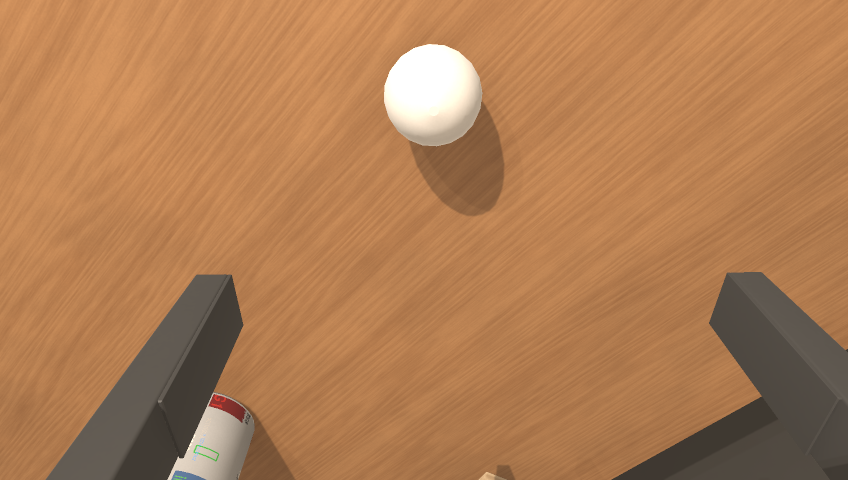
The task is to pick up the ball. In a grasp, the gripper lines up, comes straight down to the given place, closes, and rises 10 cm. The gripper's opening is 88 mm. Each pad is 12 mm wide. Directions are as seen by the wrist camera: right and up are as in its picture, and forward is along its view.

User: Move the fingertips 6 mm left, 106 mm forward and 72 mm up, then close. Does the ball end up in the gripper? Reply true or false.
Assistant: true

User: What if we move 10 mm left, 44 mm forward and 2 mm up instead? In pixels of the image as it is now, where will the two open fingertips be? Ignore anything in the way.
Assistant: (260, 275) and (588, 273)

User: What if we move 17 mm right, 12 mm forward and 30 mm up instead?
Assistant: (341, 149) and (767, 147)
